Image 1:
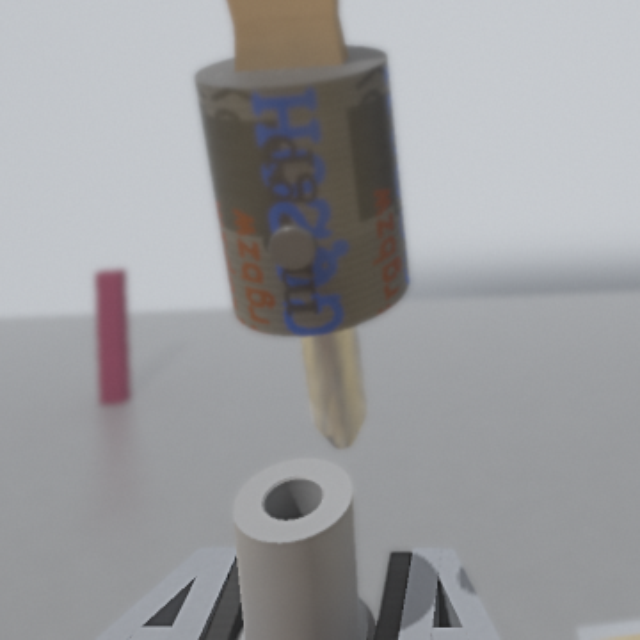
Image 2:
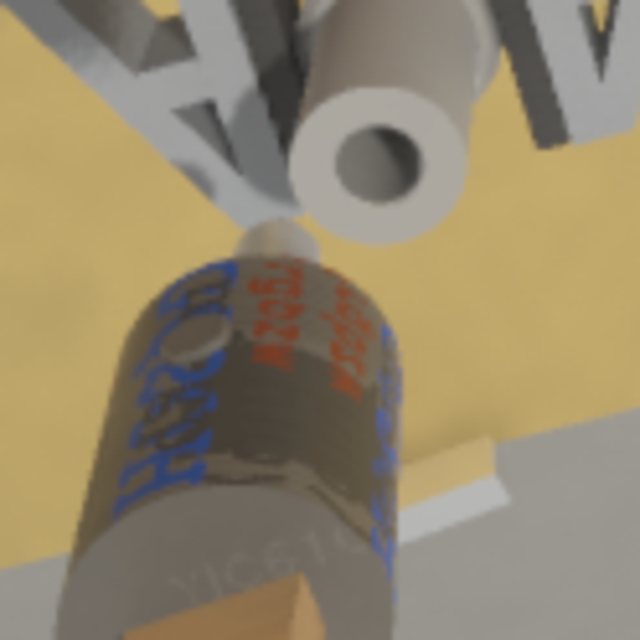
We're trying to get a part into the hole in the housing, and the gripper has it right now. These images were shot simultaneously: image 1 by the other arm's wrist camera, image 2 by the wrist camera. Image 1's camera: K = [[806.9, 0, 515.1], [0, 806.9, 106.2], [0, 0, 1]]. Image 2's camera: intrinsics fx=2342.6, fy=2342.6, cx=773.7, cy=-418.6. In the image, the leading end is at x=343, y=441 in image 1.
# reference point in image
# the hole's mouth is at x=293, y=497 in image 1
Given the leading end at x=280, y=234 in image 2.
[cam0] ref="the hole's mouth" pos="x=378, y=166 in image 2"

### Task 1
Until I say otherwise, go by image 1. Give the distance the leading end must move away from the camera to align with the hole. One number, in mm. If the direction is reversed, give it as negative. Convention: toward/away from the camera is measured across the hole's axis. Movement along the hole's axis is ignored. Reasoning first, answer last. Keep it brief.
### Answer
Image 1: leading end at x=343, y=441, hole at x=293, y=497
Image 2: leading end at x=280, y=234, hole at x=378, y=166
Let g be the gap along the axis, d the offset away from image 1's camera, and s the offset to the right in image 1
s ≈ 4.4 mm
In image 1 it looks 3.4 mm out along the axis: 0.77 g + 0.64 d - 0.02 s = 3.4
In image 2 it looks -4.6 mm across the axis (right is positive): 0.65 d - 0.76 s = -4.6
Solving: g = 6.1 mm, d = -1.9 mm
=> 1.9
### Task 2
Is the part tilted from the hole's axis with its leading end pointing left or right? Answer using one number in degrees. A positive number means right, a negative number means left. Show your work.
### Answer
Leading end at x=343, y=441
30 mm back along its center line: x=297, y=96
If it were straight, that would be at x=324, y=94
The difference has a component of 26.8 px left
At about 13.96 px/mm, that's 26.8 / 13.96 = 1.9 mm
Its back end leans asin(1.9 / 30) = 4° that way, so its leading end points right
=> 4
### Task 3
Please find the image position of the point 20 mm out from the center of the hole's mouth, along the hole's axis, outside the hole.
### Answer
x=277, y=287
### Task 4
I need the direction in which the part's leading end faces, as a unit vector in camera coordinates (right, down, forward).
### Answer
[0.06, 0.96, 0.27]
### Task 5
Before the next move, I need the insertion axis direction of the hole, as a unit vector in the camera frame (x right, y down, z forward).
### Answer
[-0.01, 0.97, 0.26]
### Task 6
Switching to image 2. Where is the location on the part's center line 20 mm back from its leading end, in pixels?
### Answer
x=250, y=451
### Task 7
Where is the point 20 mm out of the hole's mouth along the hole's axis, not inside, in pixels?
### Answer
x=342, y=371
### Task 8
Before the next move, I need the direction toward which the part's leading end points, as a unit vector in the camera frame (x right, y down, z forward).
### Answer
[-0.13, -0.24, 0.96]
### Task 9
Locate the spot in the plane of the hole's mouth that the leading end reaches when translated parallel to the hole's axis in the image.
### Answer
x=293, y=177
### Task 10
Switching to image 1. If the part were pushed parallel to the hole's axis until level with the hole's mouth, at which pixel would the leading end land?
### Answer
x=347, y=503
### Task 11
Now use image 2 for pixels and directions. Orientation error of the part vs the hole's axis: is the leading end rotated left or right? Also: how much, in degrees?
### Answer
Left, 3°
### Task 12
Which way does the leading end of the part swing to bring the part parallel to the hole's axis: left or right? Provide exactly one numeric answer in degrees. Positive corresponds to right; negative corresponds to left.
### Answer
3
